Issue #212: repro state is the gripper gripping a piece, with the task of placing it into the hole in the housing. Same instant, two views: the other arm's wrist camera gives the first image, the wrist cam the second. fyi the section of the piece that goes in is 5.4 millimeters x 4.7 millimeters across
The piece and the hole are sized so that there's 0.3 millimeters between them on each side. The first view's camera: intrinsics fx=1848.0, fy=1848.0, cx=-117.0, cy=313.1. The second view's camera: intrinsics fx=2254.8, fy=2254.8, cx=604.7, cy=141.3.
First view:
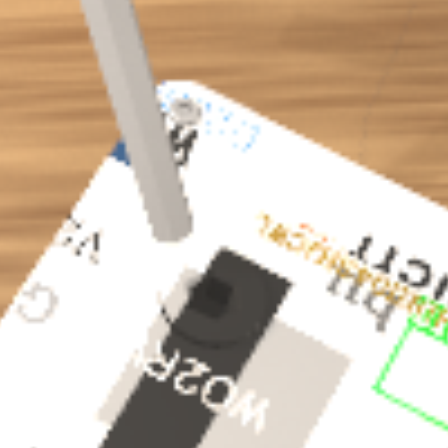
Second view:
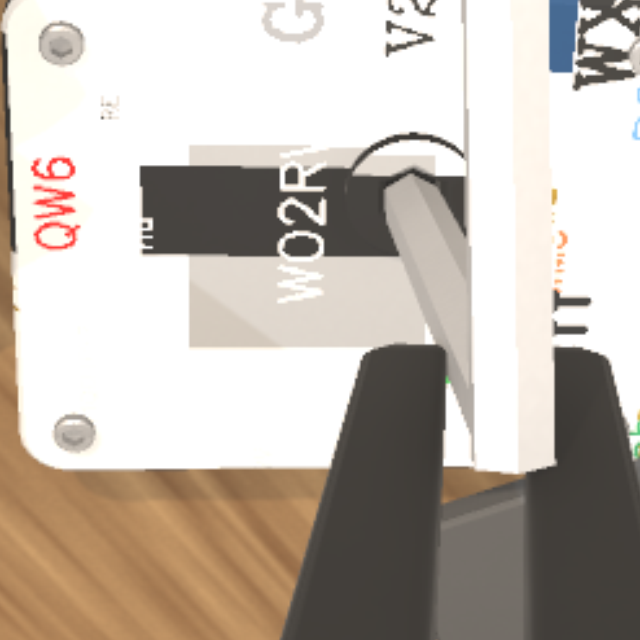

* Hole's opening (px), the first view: (213, 295)
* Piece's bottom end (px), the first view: (173, 229)
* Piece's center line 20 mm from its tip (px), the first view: (140, 117)
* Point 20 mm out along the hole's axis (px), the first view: (240, 219)
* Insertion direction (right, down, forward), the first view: [0.01, 0.42, 0.91]
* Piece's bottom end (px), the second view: (411, 202)
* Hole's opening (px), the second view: (412, 198)
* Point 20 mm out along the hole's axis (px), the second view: (424, 312)
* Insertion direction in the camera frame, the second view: [-0.13, -0.49, 0.87]
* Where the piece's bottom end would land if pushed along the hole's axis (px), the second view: (404, 135)
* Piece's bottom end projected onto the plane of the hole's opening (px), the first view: (159, 275)
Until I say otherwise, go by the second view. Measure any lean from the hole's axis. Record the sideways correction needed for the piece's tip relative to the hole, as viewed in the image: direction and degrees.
Right, 4°
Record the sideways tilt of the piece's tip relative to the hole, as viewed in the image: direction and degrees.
Left, 4°
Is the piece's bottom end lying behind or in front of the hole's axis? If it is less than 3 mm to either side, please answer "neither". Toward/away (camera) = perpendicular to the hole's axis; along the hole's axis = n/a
In front
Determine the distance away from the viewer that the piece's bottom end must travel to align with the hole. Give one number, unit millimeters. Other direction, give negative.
+7.0
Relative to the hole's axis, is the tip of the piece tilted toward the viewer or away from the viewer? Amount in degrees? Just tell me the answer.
20° away
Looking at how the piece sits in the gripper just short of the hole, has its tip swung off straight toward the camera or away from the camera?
Its tip has swung 20° away from the camera.
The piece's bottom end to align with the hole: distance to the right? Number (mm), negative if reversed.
+0.2
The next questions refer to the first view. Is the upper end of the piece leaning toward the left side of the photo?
Yes
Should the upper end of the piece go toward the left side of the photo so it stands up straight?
No
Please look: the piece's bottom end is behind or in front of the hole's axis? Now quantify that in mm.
0.4 mm behind
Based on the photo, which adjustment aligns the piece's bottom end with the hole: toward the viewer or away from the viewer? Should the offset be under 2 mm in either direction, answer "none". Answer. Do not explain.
none
